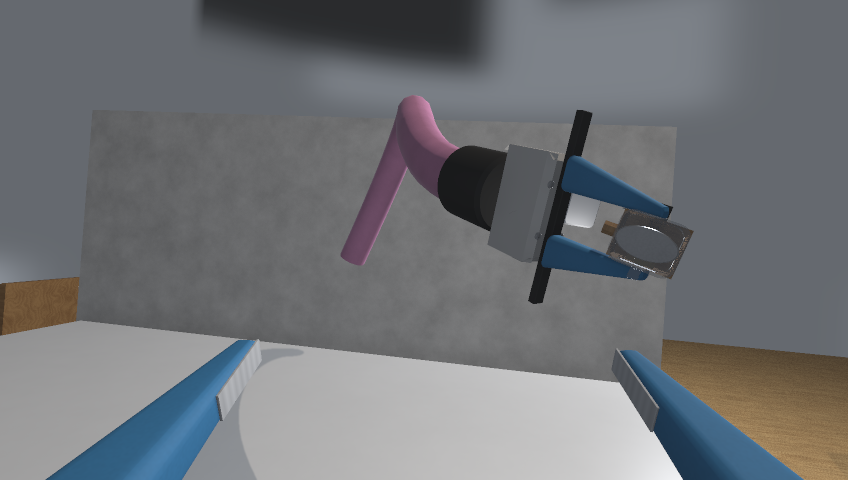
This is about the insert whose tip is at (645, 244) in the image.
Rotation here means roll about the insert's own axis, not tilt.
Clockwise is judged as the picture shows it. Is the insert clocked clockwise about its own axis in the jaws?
Yes
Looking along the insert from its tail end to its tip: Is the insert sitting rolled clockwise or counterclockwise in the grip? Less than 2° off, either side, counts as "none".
Counterclockwise
